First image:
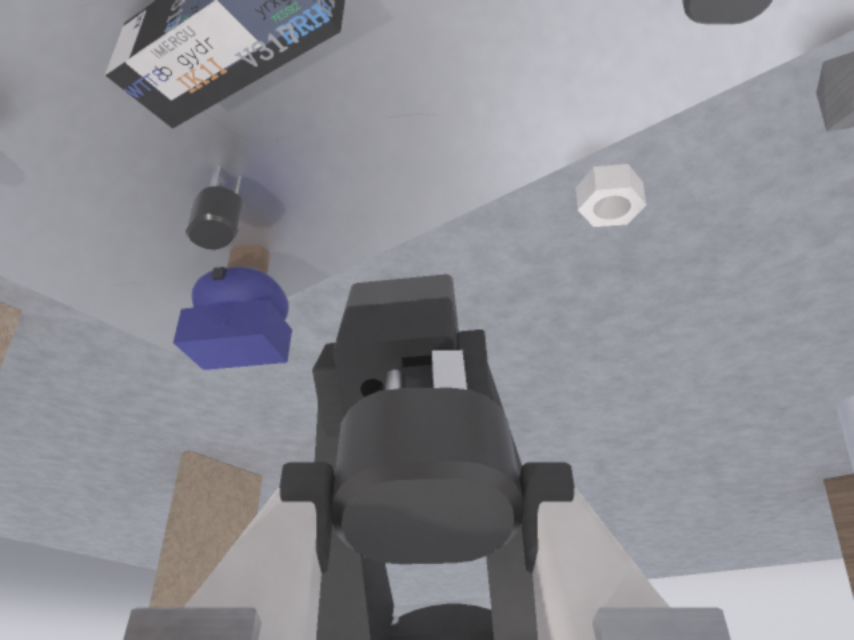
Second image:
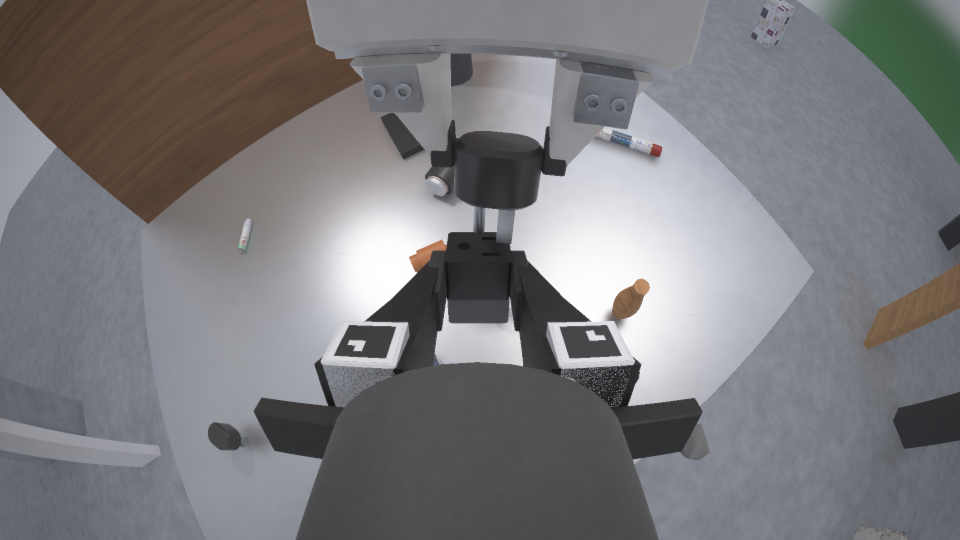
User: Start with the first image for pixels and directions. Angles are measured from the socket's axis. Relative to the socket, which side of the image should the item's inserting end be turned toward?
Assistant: Right
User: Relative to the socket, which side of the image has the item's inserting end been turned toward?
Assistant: Left
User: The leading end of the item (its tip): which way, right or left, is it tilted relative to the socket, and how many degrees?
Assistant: Left, 4°
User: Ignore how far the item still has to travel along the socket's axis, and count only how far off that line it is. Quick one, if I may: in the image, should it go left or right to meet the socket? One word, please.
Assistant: left
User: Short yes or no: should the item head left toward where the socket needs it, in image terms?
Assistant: Yes
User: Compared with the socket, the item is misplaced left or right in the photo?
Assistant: Right
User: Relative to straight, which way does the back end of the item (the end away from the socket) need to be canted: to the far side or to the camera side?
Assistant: Camera side
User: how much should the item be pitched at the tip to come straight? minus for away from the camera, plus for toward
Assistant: -4°
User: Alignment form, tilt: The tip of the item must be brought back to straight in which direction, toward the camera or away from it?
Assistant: The tip must be brought back 4° away from the camera.
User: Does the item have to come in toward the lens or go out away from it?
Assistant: out
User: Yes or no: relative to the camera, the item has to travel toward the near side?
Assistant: No
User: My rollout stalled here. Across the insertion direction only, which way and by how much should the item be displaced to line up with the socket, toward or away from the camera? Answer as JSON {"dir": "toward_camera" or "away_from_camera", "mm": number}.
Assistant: {"dir": "away_from_camera", "mm": 6}
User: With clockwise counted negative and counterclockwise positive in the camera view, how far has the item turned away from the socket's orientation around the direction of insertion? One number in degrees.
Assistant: -7°
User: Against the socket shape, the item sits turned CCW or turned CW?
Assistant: CW
